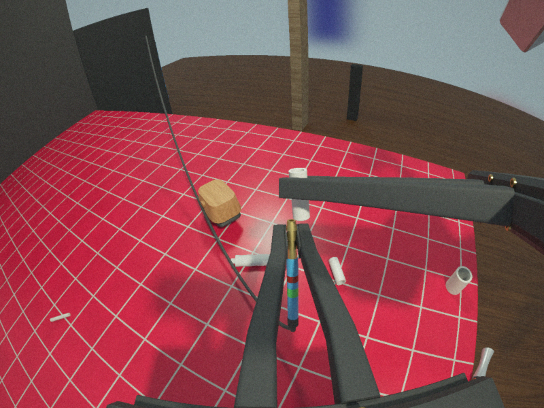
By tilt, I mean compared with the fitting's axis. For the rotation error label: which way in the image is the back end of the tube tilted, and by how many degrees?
Left, 3°
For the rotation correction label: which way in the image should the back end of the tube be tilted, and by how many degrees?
Right, 3°
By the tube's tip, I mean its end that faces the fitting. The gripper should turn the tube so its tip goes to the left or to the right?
So the tip goes to the left.
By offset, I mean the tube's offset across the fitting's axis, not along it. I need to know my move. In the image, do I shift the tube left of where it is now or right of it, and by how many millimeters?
Left of it, 6.5 mm
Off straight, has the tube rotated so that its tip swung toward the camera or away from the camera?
Away from the camera
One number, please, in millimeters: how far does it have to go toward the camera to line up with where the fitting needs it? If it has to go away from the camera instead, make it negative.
-5.3 mm
